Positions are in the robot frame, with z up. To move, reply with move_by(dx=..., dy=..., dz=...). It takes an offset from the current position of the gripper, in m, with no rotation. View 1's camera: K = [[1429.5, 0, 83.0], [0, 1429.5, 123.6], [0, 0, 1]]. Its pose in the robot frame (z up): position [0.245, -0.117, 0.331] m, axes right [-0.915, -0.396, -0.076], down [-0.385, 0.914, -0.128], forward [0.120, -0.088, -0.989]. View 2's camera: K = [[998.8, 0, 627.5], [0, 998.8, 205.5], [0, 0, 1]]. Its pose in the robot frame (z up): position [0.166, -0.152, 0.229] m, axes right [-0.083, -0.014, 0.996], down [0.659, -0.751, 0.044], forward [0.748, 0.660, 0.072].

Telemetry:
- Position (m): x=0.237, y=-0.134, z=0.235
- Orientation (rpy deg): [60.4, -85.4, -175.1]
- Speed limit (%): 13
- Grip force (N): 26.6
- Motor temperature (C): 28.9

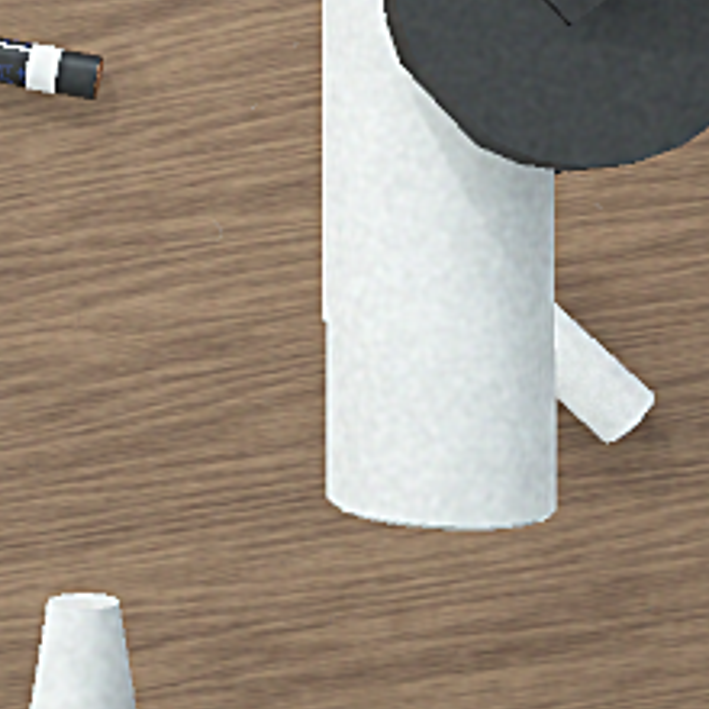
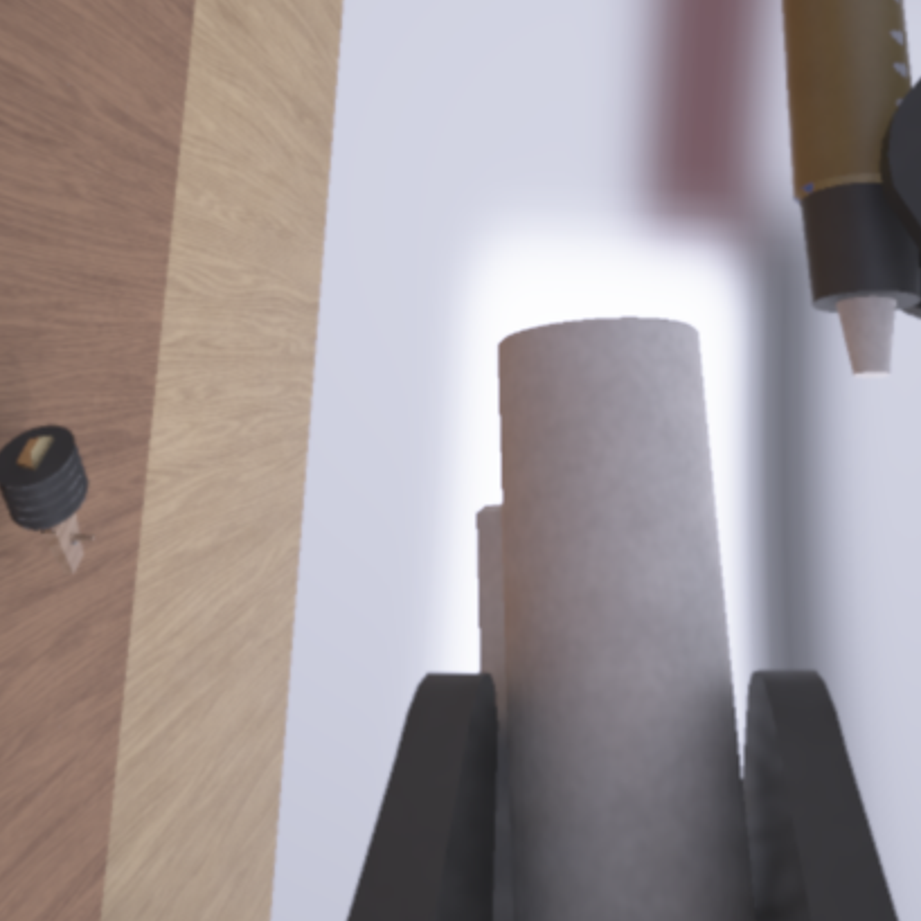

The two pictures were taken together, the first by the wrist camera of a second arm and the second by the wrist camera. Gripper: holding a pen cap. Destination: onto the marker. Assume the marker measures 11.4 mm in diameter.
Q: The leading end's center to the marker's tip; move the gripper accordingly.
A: move_by(dx=0.019, dy=0.010, dz=0.027)
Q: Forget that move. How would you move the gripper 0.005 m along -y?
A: move_by(dx=0.000, dy=-0.005, dz=0.000)
